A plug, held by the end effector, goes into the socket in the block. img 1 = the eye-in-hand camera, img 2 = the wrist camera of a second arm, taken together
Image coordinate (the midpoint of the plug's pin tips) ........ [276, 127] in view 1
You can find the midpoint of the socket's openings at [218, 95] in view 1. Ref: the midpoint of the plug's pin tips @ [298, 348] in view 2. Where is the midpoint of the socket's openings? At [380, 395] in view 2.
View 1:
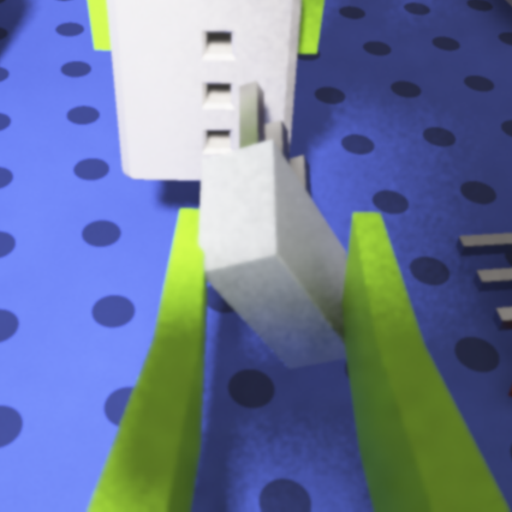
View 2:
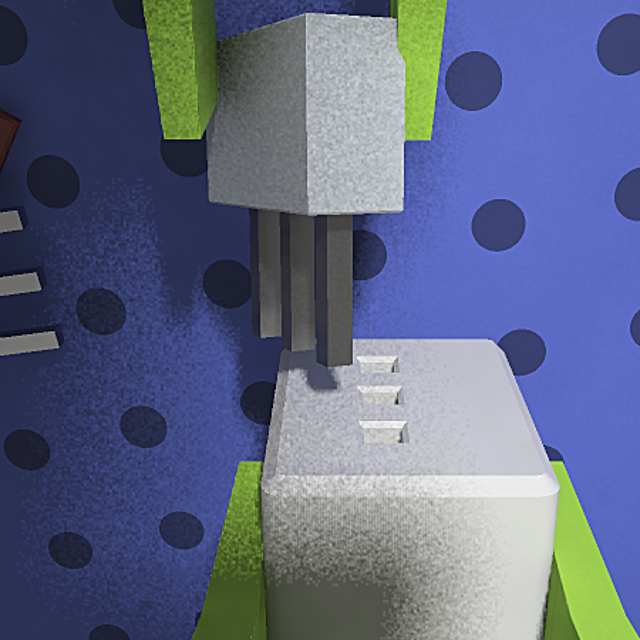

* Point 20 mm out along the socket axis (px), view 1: [216, 160]
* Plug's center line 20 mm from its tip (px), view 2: [296, 205]
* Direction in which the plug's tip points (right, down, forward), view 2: [0.00, 0.97, 0.25]
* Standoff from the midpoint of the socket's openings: 6 mm
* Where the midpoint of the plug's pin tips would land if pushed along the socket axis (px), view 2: [299, 386]
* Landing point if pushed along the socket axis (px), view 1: [275, 109]
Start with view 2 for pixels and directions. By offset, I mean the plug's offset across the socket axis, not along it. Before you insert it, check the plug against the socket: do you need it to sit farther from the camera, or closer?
Closer
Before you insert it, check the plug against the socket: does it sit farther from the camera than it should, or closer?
Farther
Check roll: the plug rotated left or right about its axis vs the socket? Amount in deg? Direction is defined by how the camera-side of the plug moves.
26° right
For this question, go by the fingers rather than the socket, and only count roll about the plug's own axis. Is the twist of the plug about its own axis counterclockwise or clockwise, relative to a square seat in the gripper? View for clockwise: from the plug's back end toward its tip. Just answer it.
Counterclockwise
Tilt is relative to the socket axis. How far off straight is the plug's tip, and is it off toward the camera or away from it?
10°, toward the camera
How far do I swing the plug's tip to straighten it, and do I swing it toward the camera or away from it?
10°, away from the camera
